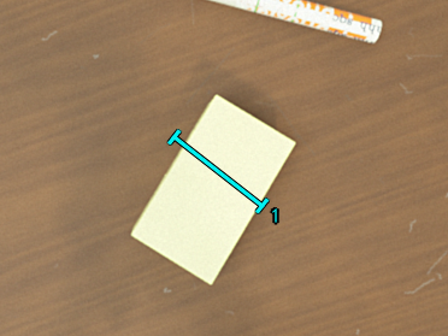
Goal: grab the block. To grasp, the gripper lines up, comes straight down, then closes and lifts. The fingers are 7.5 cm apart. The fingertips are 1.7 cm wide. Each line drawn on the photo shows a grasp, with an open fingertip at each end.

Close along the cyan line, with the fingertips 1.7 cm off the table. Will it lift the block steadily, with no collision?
Yes
